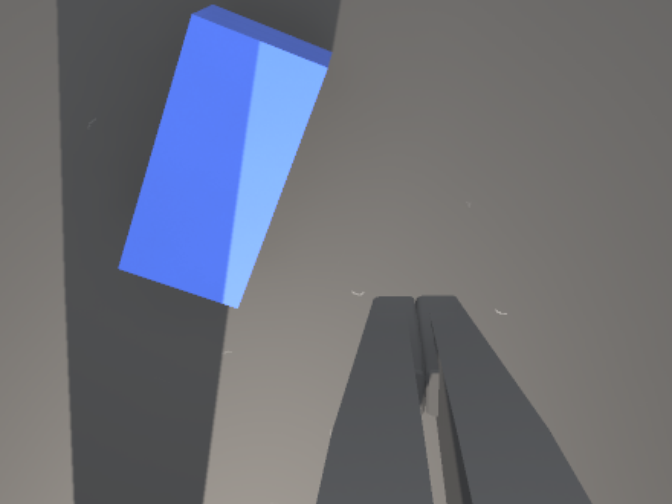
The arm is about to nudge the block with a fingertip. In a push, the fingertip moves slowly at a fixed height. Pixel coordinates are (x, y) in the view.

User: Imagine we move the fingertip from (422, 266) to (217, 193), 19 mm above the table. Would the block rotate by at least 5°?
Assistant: Yes.
